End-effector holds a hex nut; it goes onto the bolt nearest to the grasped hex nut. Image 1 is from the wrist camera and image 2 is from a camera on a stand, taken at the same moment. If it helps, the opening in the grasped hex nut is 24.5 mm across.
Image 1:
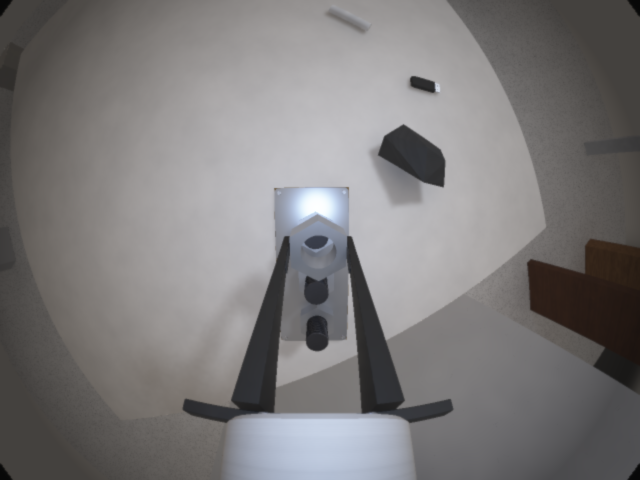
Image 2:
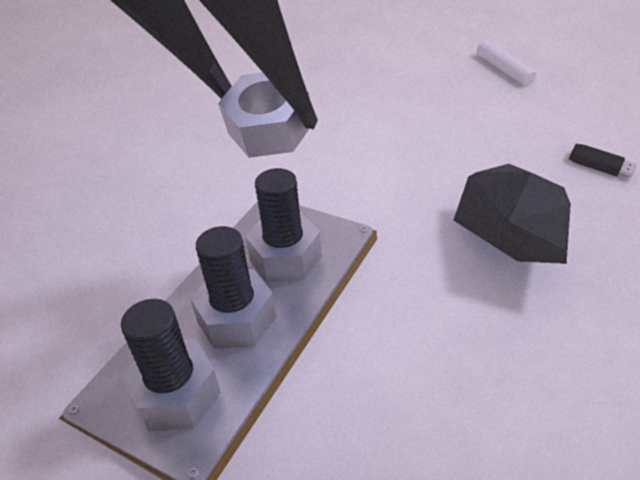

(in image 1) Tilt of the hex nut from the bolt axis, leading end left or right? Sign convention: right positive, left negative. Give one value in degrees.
-1
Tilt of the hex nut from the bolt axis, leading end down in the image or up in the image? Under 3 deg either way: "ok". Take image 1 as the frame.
up
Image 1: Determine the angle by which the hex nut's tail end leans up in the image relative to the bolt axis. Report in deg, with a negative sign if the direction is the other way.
-11
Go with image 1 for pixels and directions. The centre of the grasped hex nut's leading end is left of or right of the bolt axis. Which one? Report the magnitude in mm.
2 mm right
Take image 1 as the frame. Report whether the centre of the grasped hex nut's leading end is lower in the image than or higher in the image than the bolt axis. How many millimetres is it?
0 mm
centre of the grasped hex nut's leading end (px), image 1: [317, 242]
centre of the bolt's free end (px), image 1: [315, 236]
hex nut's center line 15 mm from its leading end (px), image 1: [318, 249]
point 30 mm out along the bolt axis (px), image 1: [315, 241]
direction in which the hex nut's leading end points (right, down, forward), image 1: [-0.04, -0.32, 0.95]
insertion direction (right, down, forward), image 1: [-0.01, -0.13, 0.99]
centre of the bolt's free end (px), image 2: [275, 179]
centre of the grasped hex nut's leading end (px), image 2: [271, 128]
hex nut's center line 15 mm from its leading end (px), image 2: [265, 105]
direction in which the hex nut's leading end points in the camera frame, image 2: [0.13, 0.59, 0.79]
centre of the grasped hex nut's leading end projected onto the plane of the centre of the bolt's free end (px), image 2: [277, 180]
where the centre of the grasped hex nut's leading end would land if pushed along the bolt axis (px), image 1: [317, 237]
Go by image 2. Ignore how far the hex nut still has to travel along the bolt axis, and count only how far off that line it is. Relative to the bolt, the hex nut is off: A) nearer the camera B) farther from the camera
A
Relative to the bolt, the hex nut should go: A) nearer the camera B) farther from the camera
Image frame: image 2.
B
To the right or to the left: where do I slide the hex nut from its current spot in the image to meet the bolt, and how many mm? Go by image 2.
To the left, 1 mm
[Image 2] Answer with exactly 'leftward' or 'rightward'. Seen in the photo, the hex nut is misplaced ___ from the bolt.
rightward
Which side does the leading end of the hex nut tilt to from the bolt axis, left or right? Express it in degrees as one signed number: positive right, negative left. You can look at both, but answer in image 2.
6
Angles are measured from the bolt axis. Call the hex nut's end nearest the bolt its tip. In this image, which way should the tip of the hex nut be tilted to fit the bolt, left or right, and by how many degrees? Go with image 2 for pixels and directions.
Left, 6 degrees
